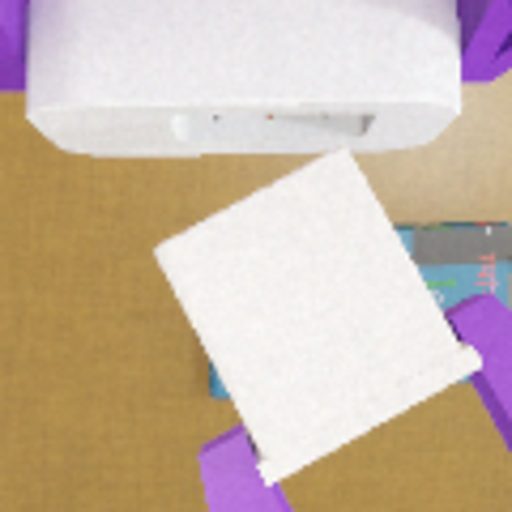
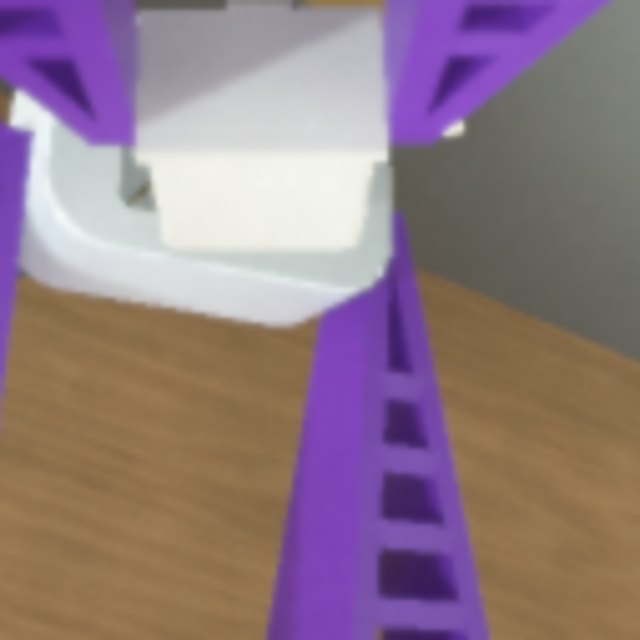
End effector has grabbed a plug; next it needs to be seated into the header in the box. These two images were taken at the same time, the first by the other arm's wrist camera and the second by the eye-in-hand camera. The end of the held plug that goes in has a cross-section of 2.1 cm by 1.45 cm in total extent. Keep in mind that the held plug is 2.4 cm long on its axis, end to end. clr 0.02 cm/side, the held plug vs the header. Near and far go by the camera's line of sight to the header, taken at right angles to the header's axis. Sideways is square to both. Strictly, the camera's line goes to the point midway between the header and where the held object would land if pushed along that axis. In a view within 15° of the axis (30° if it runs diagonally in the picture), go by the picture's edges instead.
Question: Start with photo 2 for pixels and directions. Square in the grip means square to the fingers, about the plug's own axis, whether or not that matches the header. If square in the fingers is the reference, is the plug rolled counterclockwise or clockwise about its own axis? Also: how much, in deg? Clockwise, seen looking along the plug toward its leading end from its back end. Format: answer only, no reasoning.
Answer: 0.0°

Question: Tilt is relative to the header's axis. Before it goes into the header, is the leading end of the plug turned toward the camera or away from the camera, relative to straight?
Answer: away

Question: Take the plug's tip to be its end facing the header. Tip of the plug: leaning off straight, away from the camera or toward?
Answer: Away

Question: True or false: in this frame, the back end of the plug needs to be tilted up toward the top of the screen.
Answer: False

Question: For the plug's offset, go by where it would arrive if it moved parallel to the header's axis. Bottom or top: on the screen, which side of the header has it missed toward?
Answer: bottom

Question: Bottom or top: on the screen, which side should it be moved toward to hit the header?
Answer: top

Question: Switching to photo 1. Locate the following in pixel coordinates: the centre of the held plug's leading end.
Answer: (249, 202)

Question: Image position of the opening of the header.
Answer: (271, 127)

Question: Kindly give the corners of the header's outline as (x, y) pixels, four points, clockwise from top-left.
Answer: (167, 115), (379, 111), (362, 137), (177, 141)

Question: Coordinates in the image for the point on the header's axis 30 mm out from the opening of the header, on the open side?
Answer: (277, 412)

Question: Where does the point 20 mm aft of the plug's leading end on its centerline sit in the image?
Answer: (347, 379)

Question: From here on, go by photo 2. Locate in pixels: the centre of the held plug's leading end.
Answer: (261, 187)

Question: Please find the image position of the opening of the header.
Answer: (208, 163)

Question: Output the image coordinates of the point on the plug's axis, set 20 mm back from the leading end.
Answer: (260, 100)

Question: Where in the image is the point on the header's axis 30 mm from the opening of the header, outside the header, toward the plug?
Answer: (341, 50)

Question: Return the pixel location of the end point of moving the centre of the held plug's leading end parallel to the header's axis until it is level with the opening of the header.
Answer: (226, 214)

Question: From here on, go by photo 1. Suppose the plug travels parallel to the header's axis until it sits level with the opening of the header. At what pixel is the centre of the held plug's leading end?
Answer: (248, 117)

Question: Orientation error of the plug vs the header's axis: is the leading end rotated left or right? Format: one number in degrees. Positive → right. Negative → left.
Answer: -27.7

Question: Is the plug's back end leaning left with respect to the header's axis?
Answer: no
